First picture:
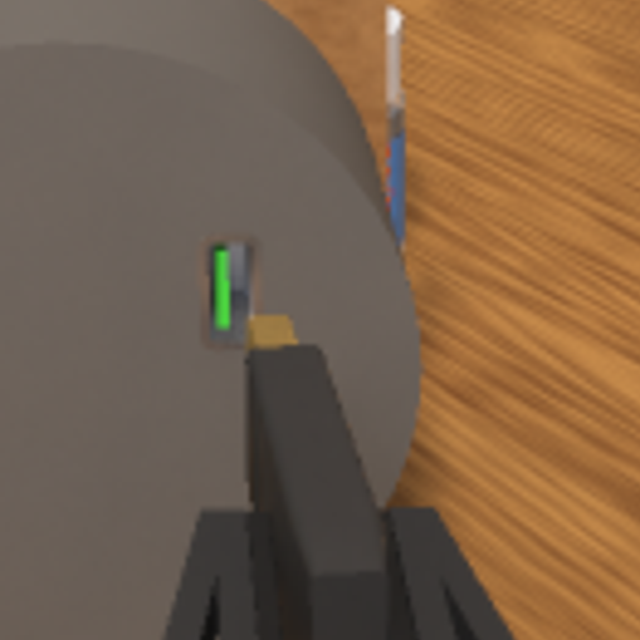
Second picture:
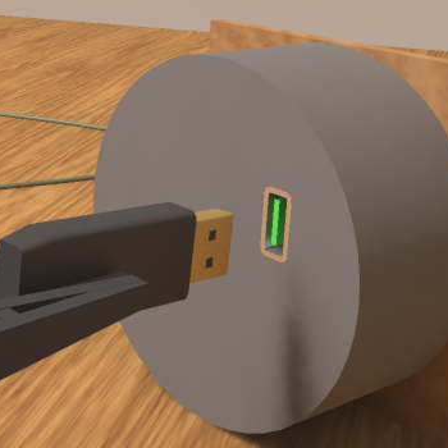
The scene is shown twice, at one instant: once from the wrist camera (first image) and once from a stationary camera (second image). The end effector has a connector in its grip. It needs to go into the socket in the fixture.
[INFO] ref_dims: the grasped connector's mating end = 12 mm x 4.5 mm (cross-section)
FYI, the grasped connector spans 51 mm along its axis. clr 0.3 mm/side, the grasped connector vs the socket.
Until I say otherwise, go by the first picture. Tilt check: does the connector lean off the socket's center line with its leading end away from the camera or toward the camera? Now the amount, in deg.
3 degrees away

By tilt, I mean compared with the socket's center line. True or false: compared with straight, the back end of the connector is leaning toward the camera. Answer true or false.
true

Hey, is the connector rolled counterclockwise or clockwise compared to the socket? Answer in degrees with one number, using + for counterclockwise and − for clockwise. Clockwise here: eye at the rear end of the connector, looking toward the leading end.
0

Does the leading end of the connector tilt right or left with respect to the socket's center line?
left

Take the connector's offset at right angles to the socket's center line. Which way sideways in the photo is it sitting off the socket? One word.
right

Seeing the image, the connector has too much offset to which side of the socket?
The right

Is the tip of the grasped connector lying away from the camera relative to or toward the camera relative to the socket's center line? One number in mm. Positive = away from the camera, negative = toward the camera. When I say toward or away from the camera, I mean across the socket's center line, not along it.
-0.6
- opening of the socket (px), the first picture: (230, 292)
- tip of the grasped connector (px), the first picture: (268, 366)
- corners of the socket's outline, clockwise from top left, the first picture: (208, 244), (251, 243), (253, 341), (210, 341)
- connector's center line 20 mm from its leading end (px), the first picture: (296, 461)
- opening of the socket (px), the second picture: (275, 224)
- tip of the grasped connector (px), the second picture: (222, 241)
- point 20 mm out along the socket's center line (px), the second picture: (202, 242)
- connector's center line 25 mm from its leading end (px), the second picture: (125, 261)
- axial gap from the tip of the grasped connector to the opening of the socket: 18.0 mm
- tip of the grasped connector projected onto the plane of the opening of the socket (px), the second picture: (288, 225)
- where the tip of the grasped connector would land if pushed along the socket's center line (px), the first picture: (259, 285)

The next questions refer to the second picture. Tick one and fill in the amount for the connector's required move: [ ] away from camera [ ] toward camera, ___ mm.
Away from camera, 3.3 mm

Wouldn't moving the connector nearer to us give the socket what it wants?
No

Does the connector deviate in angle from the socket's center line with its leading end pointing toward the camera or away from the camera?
away

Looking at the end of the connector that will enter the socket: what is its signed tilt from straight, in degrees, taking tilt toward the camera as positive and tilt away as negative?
-5°
